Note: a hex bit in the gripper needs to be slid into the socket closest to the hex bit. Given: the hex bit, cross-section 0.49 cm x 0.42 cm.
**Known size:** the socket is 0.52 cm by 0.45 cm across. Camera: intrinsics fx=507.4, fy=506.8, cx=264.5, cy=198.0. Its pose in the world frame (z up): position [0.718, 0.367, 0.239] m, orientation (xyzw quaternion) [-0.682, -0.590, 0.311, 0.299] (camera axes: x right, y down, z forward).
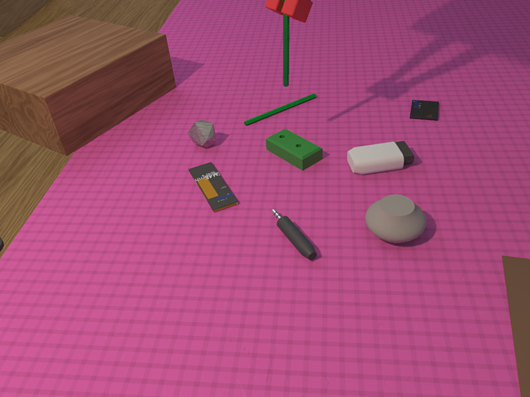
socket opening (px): (282,136)
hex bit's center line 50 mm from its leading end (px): (286,24)
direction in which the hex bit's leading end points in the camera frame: [0.03, 0.72, 0.69]
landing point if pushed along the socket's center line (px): (288,133)
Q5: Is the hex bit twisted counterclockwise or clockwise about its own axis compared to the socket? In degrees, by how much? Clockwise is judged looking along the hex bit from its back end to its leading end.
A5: Can't tell exactly from this view: somewhere between 47.0° clockwise and 28.0° counterclockwise. I'd look again from closer, or from another side.
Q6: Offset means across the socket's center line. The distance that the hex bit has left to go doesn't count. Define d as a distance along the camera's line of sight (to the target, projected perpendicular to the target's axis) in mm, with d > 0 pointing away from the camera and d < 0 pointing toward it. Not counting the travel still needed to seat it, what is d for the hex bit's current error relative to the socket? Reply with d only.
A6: 4.4
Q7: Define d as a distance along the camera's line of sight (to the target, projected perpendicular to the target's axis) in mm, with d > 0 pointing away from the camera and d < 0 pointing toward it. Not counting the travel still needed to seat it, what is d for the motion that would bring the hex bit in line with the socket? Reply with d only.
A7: -4.4
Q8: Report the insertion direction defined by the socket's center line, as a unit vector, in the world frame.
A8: [0.00, 0.00, -1.00]
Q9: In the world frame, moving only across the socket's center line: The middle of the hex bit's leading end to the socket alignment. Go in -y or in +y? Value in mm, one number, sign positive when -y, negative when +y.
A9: 5.8
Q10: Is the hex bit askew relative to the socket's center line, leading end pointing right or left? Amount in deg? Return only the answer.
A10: left, 2.7°
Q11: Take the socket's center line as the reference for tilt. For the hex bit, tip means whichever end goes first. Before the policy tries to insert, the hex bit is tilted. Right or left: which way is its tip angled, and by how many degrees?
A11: Left, 2.7 degrees
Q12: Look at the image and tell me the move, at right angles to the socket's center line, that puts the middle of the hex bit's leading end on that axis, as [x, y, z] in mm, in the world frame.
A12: [3.8, -5.8, 0.0]
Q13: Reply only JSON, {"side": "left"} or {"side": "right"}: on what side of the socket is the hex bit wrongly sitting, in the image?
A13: {"side": "right"}
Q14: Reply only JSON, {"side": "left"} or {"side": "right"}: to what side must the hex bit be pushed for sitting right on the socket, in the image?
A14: {"side": "left"}
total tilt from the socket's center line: 5.4°
